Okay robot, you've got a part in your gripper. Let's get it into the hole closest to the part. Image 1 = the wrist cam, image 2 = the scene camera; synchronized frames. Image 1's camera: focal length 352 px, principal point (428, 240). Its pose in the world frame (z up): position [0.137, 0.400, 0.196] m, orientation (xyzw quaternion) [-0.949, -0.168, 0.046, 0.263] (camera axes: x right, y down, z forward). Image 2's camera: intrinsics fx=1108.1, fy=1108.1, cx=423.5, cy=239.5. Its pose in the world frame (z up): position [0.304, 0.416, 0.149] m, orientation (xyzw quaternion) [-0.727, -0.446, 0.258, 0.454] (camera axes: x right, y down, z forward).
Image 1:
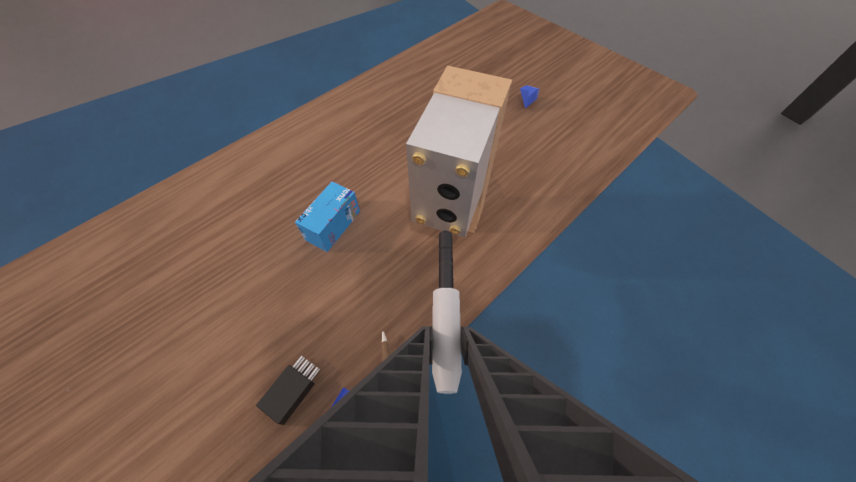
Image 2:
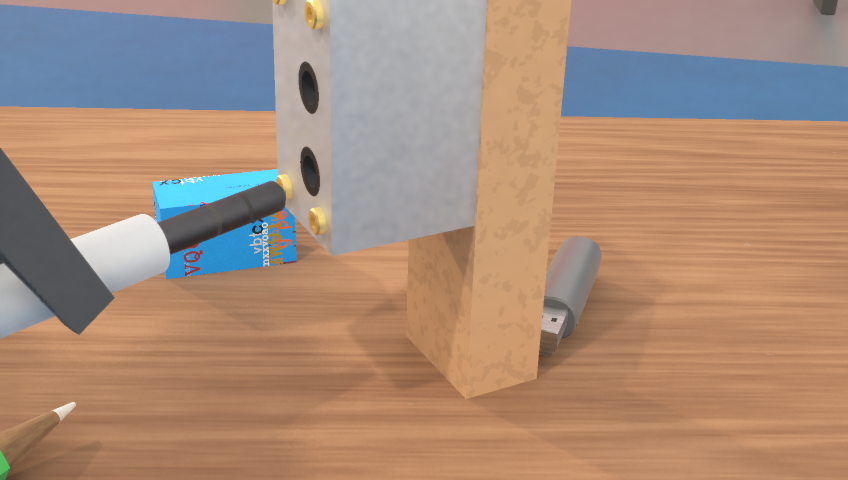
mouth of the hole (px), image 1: (446, 215)
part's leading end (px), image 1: (445, 233)
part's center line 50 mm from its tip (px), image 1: (446, 339)
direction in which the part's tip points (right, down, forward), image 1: [0.02, -0.86, 0.51]
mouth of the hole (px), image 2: (310, 171)
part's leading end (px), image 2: (278, 194)
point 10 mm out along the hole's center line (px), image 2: (263, 179)
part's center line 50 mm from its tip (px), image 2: (51, 281)
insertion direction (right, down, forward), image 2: [0.88, -0.19, 0.43]
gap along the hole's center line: 8 mm
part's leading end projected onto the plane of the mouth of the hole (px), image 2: (314, 188)
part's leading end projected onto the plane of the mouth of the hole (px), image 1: (450, 220)

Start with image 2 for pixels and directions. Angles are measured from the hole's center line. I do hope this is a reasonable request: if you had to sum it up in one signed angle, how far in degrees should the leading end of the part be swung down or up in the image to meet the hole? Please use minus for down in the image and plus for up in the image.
-9°

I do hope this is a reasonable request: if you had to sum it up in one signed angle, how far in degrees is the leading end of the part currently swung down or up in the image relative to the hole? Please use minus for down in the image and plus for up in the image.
+9°

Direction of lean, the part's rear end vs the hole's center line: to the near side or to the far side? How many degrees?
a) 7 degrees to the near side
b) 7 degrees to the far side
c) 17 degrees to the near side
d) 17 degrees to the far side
c

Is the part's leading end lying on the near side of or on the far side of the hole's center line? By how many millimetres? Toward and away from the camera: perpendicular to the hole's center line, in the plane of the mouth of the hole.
near side, 1 mm

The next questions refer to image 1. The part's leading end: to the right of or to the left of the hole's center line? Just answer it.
right

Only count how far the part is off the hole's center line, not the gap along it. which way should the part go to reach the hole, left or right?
left
